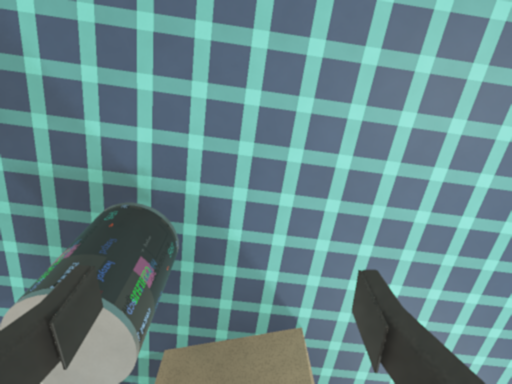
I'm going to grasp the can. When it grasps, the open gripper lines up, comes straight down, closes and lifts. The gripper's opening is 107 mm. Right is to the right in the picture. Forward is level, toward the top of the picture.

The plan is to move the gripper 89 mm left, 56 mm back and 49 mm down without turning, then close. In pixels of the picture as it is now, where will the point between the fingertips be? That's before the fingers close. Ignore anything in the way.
[94, 308]

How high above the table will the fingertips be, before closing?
84 mm

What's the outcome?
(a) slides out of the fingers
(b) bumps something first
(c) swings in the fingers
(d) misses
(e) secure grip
e
